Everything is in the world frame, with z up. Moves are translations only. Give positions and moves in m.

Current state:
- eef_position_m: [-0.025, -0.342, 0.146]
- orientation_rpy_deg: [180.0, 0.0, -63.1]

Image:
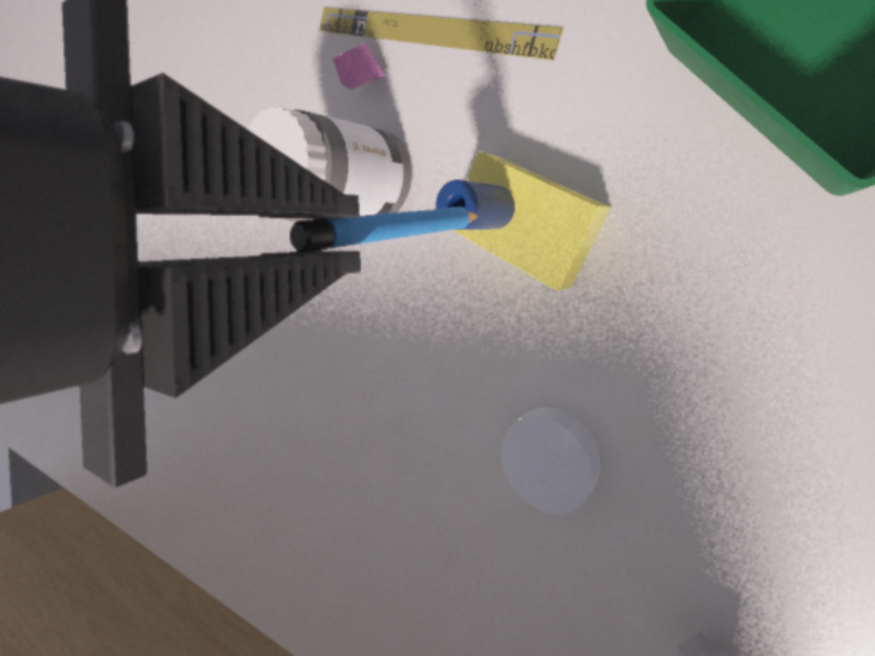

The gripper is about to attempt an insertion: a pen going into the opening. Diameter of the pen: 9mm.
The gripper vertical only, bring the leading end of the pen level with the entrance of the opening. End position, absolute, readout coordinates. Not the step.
[-0.025, -0.342, 0.144]
